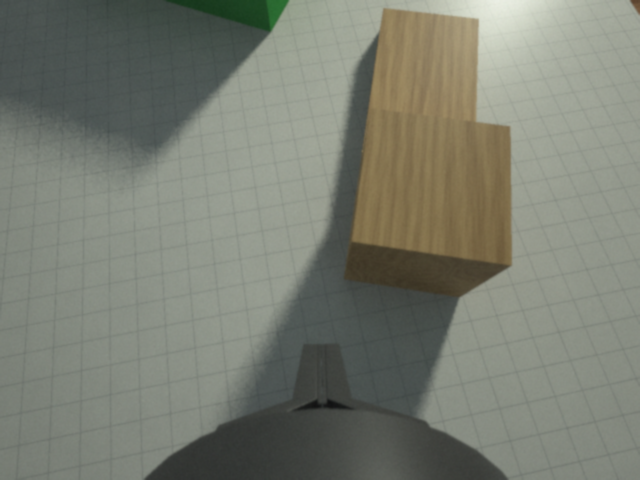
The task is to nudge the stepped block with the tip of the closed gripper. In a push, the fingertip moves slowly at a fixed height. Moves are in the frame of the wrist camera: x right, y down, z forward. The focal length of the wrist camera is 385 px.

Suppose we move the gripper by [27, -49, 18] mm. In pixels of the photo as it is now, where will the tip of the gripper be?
[395, 214]

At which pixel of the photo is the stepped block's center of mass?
[419, 163]

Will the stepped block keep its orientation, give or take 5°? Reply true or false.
true
